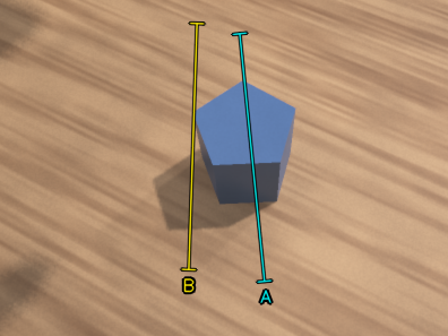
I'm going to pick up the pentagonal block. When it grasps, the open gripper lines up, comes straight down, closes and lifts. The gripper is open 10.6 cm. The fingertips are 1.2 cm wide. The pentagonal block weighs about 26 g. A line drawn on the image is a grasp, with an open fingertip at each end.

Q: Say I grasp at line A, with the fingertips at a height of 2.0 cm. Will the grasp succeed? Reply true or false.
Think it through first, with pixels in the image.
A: Open fingertips: [239, 33] and [264, 281]
Way in: clear.
The fingers overlap it by 1.3 cm from their tips.
Width at the pads: 3.4 cm
Once gripped, the pads press on it head-on.
Weight: about 26 g
Center of mass: [245, 147], 0.2 cm horizontally from the middle of where it's gripped
The pads can hold that.
Answer: true
